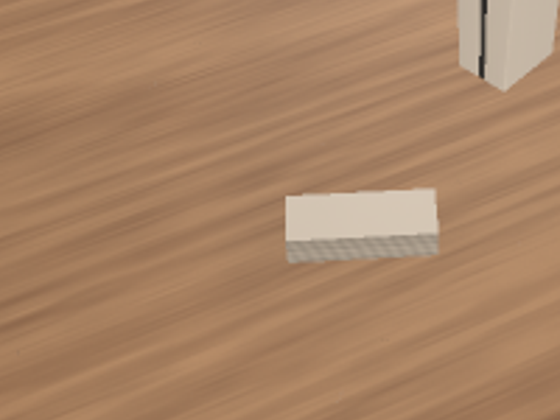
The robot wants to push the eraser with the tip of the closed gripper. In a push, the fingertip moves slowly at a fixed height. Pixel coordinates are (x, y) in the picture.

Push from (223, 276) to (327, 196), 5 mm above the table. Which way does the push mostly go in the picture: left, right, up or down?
right

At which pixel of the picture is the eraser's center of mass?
(361, 225)

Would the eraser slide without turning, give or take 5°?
No.
